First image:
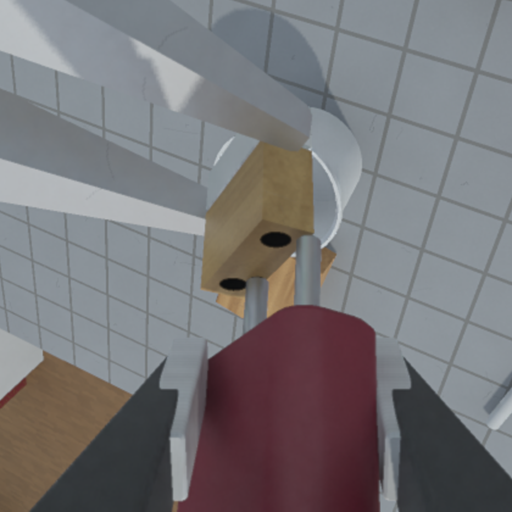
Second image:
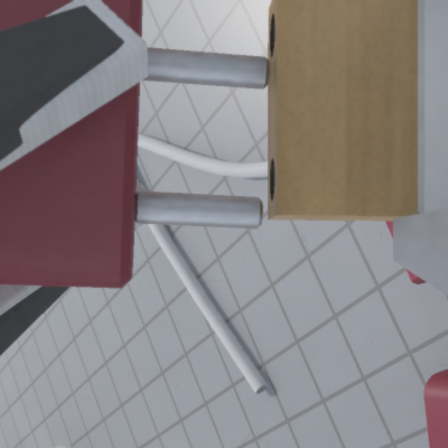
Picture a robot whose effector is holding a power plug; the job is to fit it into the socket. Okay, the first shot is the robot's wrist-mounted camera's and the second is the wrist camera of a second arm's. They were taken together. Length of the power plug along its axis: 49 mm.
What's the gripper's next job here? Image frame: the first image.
Tilt the power plug's tail end 2.4° right, pivoting on its tip. Roll it 3.2° counterclockwise, as seen from its tail end. Move the power plug 5.3 mm left and 2.1 mm farther from the camera. Then guide it straight in.
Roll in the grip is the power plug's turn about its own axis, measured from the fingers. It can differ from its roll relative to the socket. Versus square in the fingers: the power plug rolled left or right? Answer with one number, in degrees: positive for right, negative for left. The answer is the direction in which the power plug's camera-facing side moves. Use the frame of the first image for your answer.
29.8
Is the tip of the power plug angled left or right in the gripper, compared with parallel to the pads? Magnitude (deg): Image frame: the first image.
2.4° right
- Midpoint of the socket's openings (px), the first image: (253, 263)
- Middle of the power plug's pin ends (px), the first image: (281, 260)
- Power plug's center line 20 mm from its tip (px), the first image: (276, 364)
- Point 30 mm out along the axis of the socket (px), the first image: (249, 423)
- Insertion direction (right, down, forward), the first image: [0.00, -0.84, 0.54]
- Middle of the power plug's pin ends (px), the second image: (264, 143)
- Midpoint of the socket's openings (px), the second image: (272, 107)
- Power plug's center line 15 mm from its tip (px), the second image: (153, 136)
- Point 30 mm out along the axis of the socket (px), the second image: (38, 101)
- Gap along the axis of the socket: 0.6 mm
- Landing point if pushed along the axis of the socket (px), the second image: (268, 143)
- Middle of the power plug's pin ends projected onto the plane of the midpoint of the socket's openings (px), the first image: (281, 258)
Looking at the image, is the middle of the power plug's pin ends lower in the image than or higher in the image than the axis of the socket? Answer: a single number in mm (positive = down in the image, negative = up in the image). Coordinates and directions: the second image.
4.8
